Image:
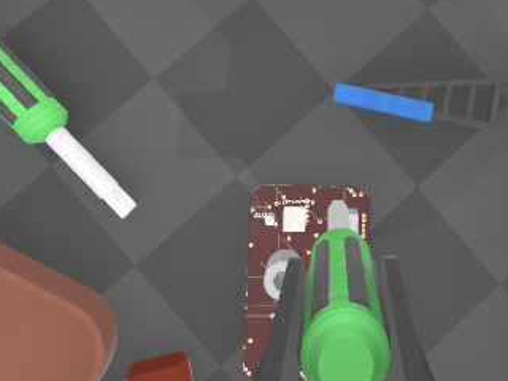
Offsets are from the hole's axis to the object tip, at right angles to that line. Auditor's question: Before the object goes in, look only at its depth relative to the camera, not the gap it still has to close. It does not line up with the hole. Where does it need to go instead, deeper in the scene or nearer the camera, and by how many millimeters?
Deeper in the scene, 25.0 mm
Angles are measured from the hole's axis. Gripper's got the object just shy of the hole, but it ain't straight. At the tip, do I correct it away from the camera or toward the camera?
Toward
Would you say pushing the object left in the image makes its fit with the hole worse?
No
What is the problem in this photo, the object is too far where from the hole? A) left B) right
B
